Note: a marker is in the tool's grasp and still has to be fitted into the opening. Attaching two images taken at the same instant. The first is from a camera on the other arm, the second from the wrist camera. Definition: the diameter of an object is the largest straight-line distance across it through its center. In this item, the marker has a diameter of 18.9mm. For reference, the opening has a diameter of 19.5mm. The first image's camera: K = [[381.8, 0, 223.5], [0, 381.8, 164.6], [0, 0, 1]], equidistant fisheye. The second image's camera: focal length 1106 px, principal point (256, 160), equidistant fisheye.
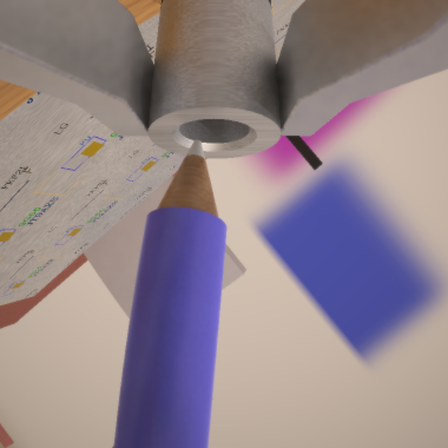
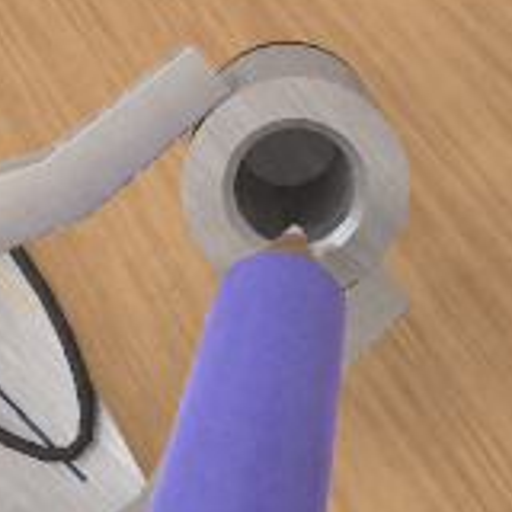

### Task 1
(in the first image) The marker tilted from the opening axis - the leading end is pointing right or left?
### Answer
Right
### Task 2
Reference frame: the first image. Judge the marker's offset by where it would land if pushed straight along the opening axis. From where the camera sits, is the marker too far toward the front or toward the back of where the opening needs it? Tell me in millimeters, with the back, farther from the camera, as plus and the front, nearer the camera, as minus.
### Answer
-3 mm
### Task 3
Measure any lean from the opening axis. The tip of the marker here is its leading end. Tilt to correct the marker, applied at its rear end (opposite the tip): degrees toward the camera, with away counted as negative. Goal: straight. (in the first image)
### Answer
-13°
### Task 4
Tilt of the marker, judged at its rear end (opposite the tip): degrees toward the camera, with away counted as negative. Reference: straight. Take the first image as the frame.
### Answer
13°
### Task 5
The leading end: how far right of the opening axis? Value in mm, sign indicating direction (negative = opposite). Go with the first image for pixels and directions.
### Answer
-5
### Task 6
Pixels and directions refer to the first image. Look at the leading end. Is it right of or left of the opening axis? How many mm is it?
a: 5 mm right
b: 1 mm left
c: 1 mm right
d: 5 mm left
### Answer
d
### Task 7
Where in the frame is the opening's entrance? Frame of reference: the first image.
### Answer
(214, 136)
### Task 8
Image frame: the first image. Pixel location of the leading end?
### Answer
(197, 141)
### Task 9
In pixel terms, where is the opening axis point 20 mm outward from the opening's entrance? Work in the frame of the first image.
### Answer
(213, 208)
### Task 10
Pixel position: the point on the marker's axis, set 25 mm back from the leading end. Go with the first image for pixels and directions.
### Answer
(185, 230)
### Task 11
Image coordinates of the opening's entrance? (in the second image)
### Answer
(295, 190)
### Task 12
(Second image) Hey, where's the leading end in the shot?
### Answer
(295, 230)
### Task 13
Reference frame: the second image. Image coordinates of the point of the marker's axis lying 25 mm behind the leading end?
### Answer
(278, 316)
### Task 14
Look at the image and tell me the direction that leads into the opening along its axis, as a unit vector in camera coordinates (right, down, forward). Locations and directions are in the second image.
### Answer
[0.00, -0.22, 0.98]
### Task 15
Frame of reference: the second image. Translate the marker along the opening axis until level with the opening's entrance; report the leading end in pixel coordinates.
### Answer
(294, 225)
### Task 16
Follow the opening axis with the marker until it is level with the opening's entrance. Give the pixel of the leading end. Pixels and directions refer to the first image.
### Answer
(197, 131)
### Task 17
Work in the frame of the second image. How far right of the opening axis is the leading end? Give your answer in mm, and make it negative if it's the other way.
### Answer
-1
